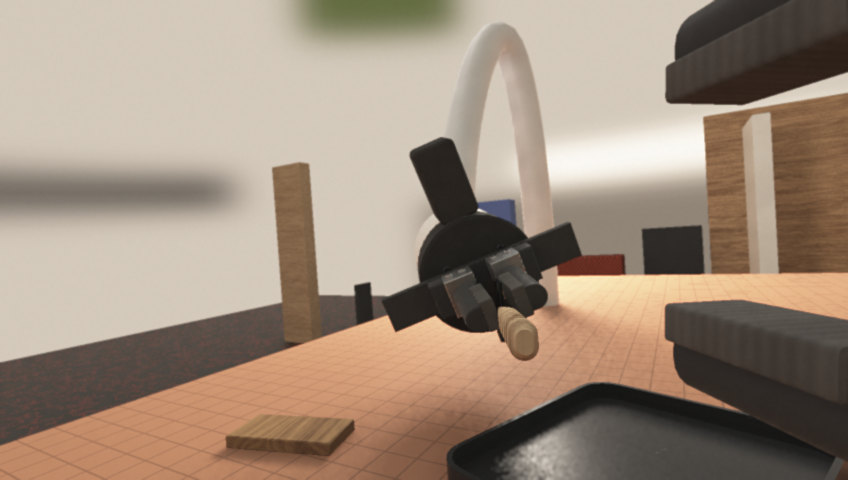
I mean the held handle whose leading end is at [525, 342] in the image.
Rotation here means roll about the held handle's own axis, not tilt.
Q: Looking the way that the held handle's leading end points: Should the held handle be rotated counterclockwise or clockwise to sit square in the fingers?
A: Clockwise
